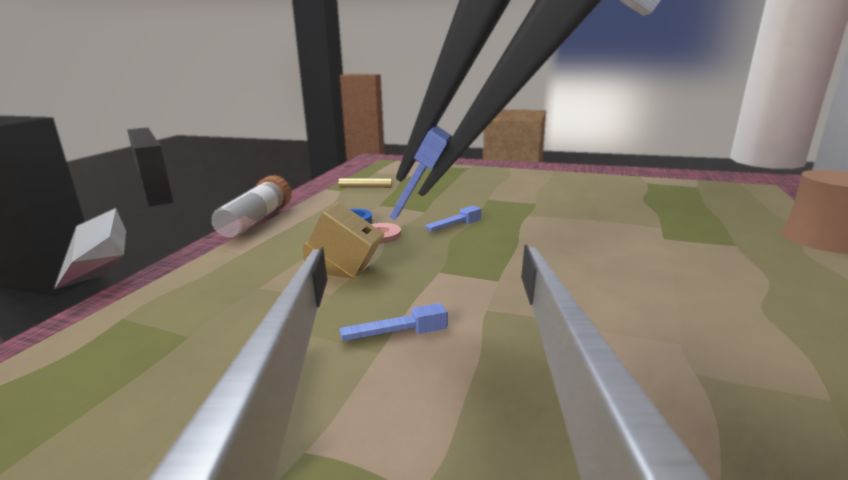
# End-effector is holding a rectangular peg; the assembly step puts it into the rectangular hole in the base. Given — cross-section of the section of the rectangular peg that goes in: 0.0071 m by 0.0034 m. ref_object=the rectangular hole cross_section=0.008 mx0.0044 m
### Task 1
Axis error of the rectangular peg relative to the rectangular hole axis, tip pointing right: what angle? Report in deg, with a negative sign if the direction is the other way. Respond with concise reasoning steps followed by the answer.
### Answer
Tip at (394, 216)
50 mm back along its center line: (437, 140)
If it were straight, that would be at (439, 136)
The difference has a component of 0.5 px left
At about 2.13 px/mm, that's 0.5 / 2.13 = 0.2 mm
Its rear end leans asin(0.2 / 50) = 0° that way
=> 0
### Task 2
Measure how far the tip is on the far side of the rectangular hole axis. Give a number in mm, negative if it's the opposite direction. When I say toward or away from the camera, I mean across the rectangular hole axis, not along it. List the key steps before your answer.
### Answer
Tip at (394, 216), rectangular hole at (366, 230)
Gap along the axis ≈ 37.5 mm
Pushed straight in, it lands at (365, 266)
Its miss has a component of 32.6 px toward the camera
Scale that way ≈ 0.94 px/mm
Offset = 32.6 / 0.94 = 34.7 mm
=> -34.7
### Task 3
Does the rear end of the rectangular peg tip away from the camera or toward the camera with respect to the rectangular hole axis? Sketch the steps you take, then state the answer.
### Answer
If it were straight, the rectangular peg would be seen about 61° from end-on
It's seen about 54° from end-on
Its rear end leans 61 - 54 = 7° toward the camera, so its tip points away from the camera
=> Toward
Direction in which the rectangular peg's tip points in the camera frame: [-0.44, 0.68, 0.58]
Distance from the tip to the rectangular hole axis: 36.2 mm
